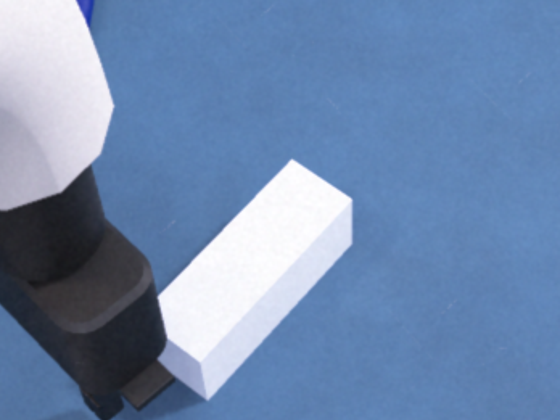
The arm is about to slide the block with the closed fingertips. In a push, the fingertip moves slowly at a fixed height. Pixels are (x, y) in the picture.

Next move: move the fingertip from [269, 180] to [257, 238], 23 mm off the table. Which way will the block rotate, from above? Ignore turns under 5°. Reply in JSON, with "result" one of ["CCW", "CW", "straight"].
{"result": "CW"}
